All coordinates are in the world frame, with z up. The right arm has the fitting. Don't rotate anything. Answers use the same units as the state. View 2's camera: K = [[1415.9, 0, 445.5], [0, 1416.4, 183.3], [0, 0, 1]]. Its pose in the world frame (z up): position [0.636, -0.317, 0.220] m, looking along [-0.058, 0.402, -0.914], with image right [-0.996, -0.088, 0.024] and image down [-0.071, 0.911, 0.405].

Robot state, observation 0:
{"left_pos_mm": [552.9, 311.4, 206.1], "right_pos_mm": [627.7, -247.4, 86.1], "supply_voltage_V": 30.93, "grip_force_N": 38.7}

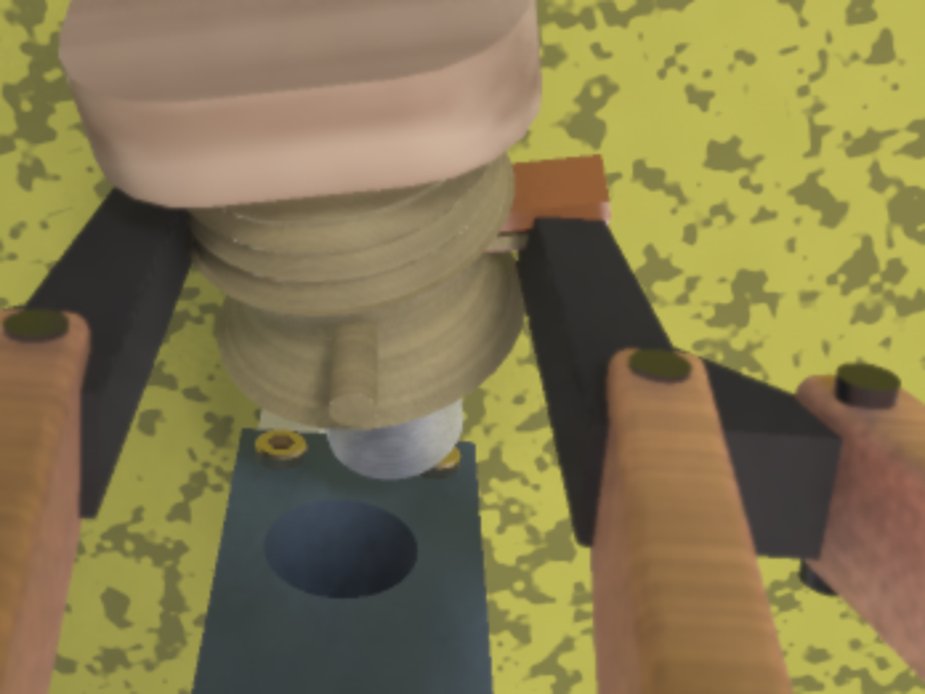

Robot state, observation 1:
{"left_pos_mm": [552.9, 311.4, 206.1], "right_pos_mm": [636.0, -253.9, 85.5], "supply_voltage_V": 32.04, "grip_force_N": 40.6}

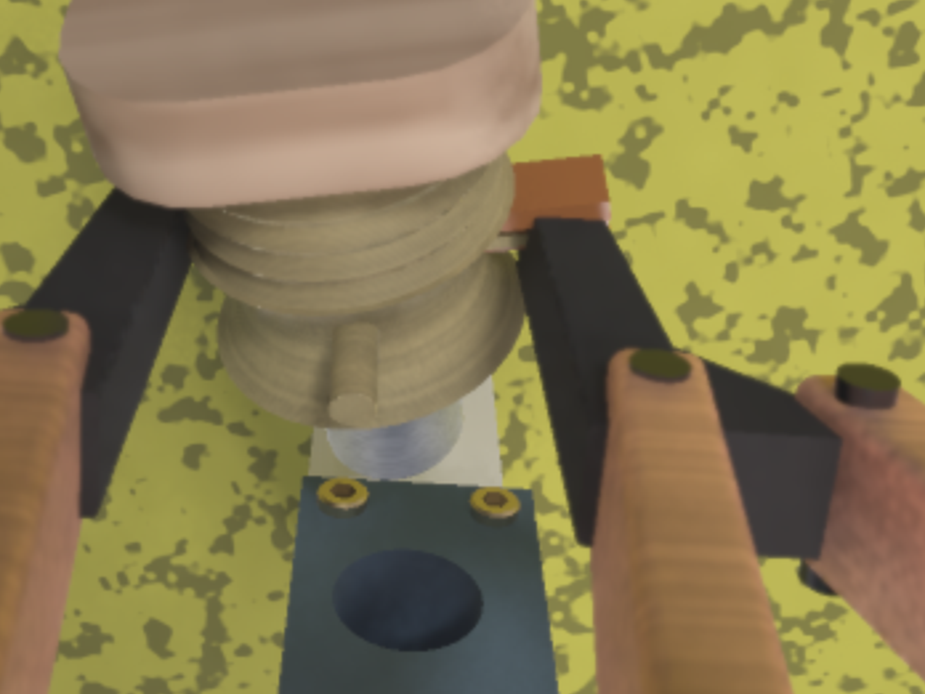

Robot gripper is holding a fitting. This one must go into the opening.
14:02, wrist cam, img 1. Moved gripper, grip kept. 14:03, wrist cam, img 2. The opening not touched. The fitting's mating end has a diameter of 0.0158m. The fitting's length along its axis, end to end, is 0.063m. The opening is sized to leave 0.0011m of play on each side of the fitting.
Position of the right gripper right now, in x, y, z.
[636.0, -253.9, 85.5]
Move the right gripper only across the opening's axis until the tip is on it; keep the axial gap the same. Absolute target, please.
[633.0, -253.9, 89.8]
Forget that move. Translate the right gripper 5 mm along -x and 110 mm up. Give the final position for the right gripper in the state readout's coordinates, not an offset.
[631.0, -253.9, 195.5]
